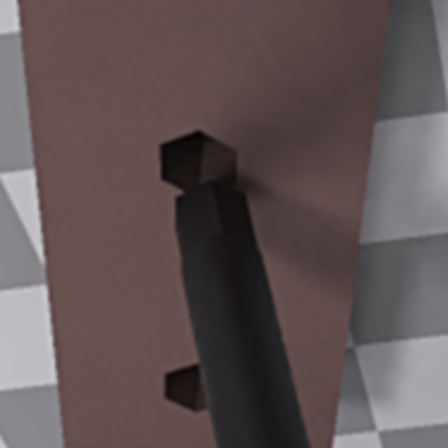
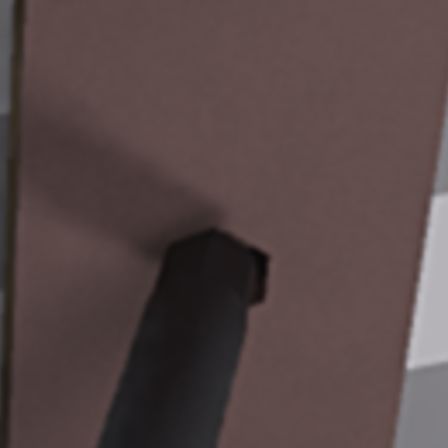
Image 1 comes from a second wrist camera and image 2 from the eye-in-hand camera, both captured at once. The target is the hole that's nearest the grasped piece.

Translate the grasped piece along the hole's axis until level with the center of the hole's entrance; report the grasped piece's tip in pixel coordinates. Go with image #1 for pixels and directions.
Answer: [211, 186]
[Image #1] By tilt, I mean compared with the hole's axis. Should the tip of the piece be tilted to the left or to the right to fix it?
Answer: The tip should be tilted to the right.
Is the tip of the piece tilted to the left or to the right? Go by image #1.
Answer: The tip is tilted to the left.
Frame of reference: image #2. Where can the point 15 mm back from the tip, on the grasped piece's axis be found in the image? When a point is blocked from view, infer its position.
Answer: [187, 346]
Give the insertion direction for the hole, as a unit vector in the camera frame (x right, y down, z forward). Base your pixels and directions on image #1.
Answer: [-0.03, -0.80, 0.60]
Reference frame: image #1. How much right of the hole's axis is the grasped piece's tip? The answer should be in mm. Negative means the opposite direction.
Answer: +1.8
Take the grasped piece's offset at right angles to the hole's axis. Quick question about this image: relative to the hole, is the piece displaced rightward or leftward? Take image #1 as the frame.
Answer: It's displaced rightward.
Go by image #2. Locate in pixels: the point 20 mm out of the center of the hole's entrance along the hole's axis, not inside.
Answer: [238, 386]
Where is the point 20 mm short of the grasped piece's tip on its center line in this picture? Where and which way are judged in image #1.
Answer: [236, 327]
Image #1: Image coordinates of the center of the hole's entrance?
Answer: [198, 165]
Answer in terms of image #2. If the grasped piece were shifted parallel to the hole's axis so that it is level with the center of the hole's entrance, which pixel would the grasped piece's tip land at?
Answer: [208, 249]
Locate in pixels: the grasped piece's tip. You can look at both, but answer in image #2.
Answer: [211, 268]
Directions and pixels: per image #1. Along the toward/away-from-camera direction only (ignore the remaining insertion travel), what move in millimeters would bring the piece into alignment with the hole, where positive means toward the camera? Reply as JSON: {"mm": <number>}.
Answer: {"mm": 3.0}
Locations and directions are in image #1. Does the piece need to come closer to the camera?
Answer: Yes.
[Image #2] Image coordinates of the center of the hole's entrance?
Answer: [221, 277]
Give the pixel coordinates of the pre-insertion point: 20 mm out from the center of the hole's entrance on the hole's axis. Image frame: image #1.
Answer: [186, 281]
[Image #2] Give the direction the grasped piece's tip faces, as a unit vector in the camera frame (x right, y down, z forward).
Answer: [0.27, -0.50, 0.82]
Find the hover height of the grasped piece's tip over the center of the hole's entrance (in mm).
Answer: 3.9
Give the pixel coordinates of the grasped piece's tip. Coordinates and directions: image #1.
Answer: [209, 207]
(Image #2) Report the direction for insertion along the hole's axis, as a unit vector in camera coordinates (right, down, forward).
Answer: [0.06, -0.52, 0.85]
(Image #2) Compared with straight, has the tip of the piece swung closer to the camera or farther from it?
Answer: farther
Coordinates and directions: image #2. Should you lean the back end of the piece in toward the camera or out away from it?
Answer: away
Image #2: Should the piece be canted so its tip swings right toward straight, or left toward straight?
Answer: Left
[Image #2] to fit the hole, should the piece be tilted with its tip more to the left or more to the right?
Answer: left
